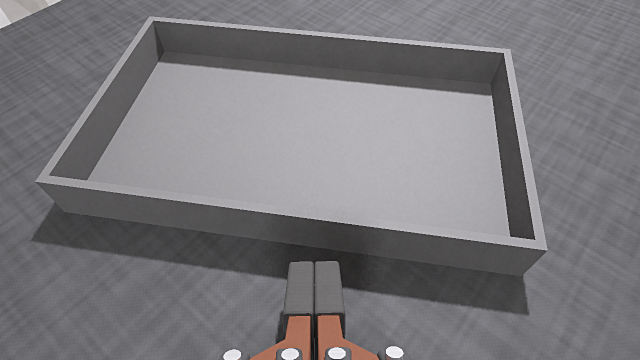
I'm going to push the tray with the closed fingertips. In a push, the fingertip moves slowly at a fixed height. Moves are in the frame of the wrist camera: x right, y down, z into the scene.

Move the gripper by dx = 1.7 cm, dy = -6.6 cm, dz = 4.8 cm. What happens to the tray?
It slides, and turns counterclockwise by about 20° (seen from above).
